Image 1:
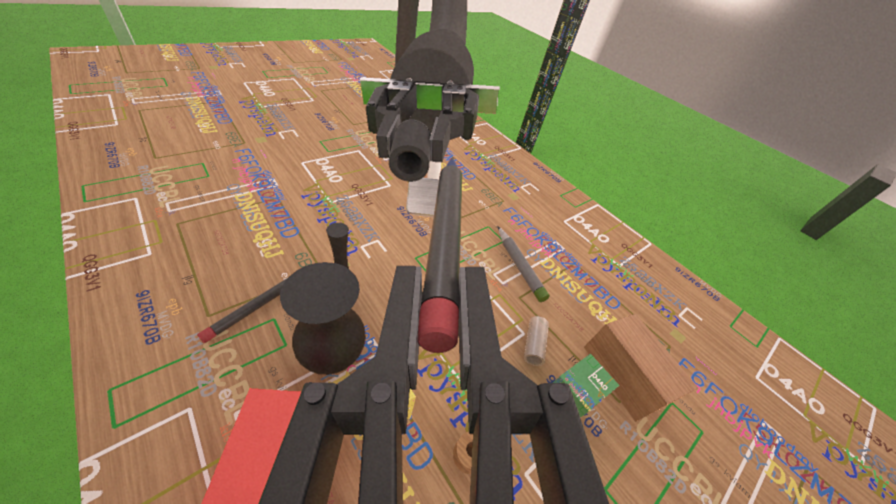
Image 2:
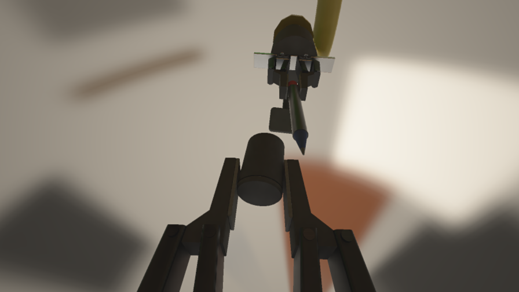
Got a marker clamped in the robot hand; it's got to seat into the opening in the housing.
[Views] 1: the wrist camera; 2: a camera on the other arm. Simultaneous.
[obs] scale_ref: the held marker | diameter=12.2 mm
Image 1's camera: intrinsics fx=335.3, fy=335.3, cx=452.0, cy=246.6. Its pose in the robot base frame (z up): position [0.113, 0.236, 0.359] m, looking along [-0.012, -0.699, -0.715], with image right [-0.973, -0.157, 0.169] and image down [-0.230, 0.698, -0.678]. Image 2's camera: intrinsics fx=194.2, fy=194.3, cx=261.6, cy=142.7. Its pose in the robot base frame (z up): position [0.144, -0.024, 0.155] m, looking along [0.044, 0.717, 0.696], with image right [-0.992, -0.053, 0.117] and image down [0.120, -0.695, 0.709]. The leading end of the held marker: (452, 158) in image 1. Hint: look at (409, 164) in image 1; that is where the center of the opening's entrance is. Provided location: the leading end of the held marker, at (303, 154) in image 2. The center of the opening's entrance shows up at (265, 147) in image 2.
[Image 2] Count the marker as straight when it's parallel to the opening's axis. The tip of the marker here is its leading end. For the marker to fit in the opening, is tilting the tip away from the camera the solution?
Yes

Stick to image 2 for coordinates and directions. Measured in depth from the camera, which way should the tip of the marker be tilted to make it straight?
Away from the camera

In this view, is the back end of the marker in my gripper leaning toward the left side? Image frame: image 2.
Yes

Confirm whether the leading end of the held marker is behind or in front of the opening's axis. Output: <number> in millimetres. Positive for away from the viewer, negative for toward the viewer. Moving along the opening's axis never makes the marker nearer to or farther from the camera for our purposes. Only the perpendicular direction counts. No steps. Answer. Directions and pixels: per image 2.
8

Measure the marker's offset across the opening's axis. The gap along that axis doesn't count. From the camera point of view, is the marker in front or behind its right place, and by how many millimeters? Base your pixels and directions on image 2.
Behind, 8 mm

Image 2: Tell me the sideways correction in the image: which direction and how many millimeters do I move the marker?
Left, 25 mm

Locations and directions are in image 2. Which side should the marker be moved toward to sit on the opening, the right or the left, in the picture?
left

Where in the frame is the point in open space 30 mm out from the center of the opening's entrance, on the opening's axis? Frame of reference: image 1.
(404, 193)

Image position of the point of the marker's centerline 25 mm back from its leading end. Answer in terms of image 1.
(450, 178)

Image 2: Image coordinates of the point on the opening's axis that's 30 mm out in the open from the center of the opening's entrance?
(269, 120)

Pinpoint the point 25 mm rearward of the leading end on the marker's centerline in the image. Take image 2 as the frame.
(300, 133)

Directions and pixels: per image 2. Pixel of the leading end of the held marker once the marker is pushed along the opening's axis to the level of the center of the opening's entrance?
(303, 157)

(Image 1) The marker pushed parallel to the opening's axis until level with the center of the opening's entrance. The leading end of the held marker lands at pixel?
(452, 156)

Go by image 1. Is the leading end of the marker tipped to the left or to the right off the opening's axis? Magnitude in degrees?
3° right

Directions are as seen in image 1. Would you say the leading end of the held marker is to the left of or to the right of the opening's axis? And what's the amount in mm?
25 mm right

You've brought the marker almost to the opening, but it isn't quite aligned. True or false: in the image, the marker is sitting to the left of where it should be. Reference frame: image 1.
False
